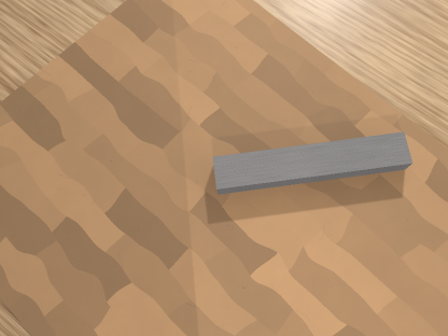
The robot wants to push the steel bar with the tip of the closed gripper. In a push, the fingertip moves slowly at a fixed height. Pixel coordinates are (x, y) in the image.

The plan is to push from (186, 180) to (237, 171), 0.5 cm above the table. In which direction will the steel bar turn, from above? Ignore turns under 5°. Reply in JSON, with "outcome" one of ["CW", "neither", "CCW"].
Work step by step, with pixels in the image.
In the image, it goes mostly right.
The center of mass is at (310, 163).
The push's line passes through the center of mass.
Pushing right, through the center of mass, slides it with almost no turn.
Answer: {"outcome": "neither"}
